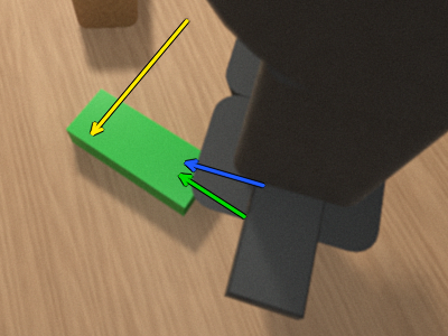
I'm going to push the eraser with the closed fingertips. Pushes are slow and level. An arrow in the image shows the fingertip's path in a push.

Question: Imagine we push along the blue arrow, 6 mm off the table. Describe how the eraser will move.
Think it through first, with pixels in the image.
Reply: The push goes from (263, 185) to (186, 163).
In the image, it goes mostly left.
The center of mass is at (141, 150).
The push's line passes through the center of mass.
Pushing left, through the center of mass, slides it with almost no turn.
Answer: It slides along with almost no turn.
